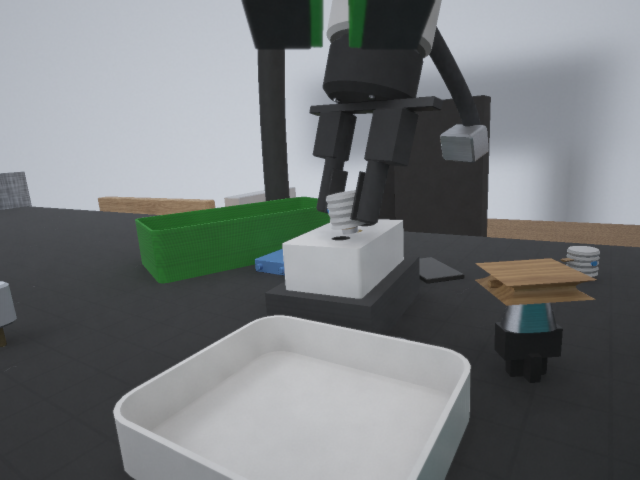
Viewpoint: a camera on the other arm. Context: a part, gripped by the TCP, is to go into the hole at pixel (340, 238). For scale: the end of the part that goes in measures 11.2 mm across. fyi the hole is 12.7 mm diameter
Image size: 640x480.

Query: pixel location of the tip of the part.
(350, 232)

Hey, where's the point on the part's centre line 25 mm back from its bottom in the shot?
(344, 197)

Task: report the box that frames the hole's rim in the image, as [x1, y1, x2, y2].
[332, 236, 349, 240]

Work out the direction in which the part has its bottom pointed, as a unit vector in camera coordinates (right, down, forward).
[0.19, 0.96, 0.19]

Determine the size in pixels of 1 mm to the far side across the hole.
0.3

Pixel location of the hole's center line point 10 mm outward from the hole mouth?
(340, 224)

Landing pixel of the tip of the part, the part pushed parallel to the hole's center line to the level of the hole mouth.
(351, 240)

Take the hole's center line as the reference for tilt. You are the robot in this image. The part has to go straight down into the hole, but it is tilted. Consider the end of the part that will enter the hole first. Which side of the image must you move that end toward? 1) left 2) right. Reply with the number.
1

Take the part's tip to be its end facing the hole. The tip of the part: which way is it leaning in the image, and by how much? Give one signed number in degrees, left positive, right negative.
-7.7°

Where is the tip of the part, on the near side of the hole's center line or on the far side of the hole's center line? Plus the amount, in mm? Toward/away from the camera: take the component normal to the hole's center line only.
Can't tell exactly from this view: somewhere between 14.0 mm to the near side and 0.0 mm. I'd look again from closer, or from another side.
